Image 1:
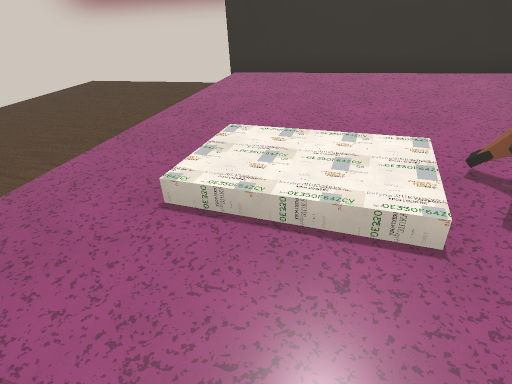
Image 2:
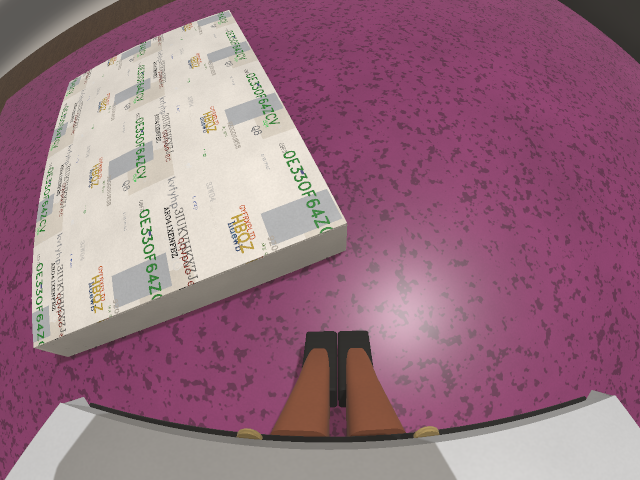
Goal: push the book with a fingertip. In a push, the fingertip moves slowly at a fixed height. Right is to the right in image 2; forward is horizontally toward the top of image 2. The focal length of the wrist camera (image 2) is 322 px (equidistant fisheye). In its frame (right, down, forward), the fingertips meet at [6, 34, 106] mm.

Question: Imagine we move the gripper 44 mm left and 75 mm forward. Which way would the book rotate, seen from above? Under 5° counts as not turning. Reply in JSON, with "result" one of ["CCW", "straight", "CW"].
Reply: {"result": "CCW"}

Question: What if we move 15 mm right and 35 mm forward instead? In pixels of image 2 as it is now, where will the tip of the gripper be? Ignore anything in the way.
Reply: [374, 246]

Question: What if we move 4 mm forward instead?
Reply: [337, 328]

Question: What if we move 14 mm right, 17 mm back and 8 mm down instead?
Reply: [377, 386]
